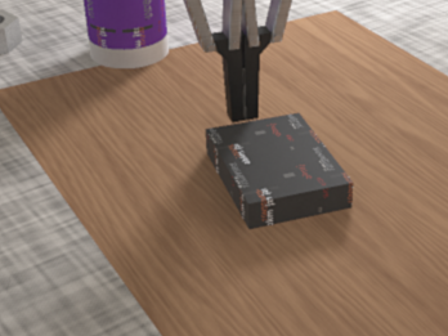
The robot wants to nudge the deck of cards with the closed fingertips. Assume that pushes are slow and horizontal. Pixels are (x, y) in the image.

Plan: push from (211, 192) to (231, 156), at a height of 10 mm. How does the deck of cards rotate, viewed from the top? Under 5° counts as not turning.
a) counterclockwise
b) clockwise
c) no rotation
b
